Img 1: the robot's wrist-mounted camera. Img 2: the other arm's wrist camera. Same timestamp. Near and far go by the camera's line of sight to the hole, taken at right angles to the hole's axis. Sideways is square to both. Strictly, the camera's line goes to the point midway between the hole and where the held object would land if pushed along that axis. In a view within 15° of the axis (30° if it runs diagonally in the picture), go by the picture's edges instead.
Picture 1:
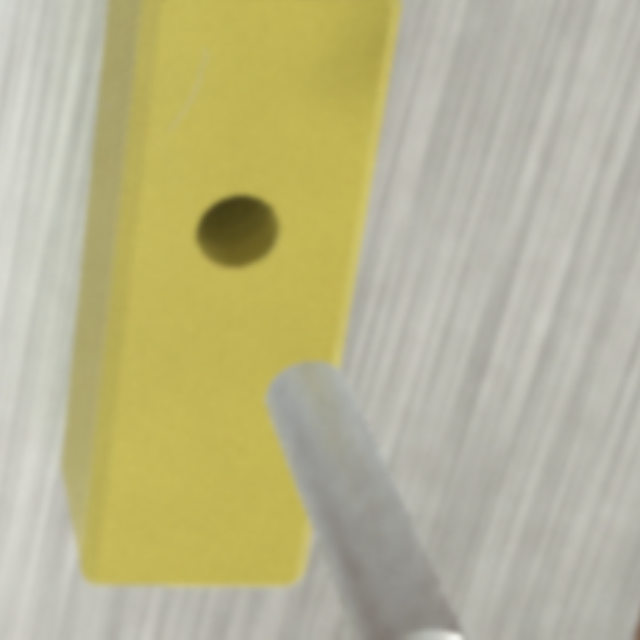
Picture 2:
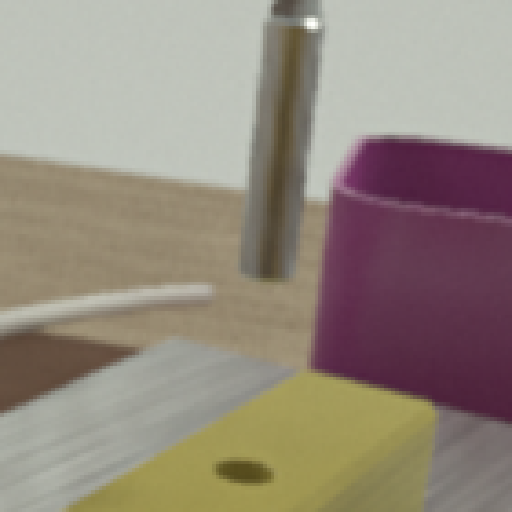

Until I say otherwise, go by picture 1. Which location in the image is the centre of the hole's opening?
(238, 232)
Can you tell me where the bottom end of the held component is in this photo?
(306, 392)
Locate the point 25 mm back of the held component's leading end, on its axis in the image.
(387, 585)
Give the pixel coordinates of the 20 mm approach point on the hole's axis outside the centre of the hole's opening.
(283, 340)
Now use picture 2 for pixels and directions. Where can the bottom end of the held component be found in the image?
(265, 277)
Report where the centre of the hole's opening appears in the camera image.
(244, 470)
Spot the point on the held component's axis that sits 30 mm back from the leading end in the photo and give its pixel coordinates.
(291, 54)
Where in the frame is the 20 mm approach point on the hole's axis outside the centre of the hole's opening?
(259, 338)
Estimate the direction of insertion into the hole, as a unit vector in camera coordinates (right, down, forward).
[-0.09, 0.94, 0.32]
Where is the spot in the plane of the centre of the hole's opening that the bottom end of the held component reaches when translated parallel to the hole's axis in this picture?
(243, 472)
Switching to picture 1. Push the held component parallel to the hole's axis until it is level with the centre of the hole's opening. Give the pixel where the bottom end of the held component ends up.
(237, 228)
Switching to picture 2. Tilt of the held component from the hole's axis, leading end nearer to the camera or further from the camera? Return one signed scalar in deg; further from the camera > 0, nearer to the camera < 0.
0
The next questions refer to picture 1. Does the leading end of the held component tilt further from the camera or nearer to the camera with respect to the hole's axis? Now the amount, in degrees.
0 degrees
